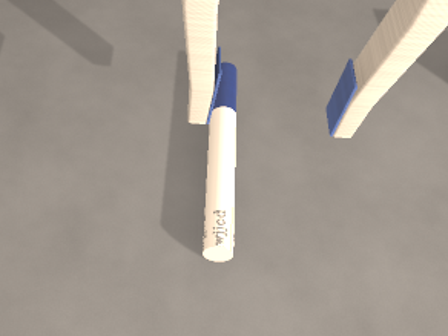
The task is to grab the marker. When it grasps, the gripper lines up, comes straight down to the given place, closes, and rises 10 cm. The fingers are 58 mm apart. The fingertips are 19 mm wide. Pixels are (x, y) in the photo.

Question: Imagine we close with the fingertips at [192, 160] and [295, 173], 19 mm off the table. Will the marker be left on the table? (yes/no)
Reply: yes
